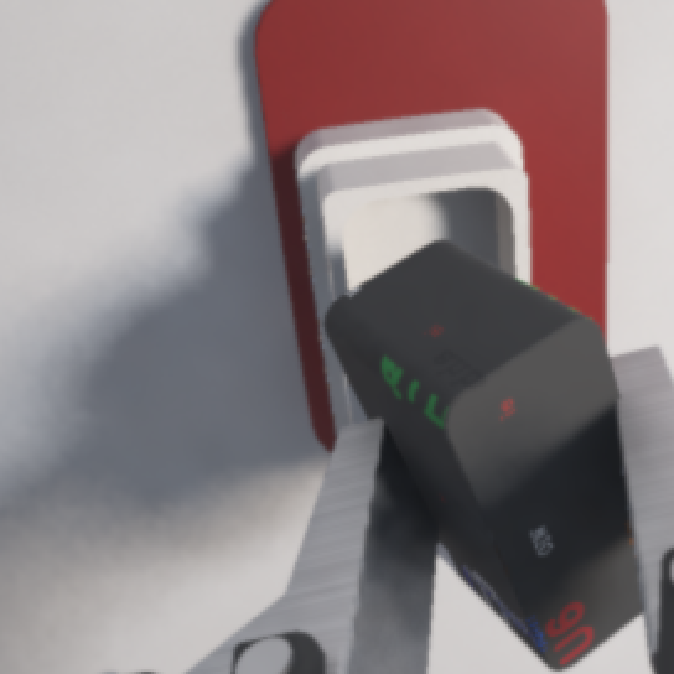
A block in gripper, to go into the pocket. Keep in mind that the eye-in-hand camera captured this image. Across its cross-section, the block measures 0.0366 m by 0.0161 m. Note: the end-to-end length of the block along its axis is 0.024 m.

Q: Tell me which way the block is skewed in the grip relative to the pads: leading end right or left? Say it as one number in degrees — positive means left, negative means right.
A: 33

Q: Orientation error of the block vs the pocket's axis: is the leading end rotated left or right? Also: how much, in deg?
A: 19° left

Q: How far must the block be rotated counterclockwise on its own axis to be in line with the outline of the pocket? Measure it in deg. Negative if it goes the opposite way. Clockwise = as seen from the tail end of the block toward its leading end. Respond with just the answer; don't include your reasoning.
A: -16

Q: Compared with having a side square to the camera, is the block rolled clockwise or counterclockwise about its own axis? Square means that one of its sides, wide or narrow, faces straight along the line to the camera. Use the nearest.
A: clockwise

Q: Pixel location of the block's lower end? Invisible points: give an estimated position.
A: (443, 408)

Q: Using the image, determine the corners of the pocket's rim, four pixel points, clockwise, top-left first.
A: (338, 205), (512, 182), (523, 473), (377, 499)

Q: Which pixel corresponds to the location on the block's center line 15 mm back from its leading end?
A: (519, 470)

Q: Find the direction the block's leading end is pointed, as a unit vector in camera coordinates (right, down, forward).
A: [-0.54, -0.47, 0.70]

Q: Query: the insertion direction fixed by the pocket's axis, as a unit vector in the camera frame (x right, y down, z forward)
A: [-0.24, -0.59, 0.77]

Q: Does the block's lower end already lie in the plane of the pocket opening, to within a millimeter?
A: no

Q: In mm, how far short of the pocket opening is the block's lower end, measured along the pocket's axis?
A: 12.3 mm

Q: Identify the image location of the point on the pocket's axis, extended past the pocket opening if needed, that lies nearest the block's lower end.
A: (460, 404)

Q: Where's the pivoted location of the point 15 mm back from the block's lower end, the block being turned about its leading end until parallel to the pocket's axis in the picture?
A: (472, 489)

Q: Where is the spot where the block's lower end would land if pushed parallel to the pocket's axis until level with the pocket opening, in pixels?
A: (423, 354)
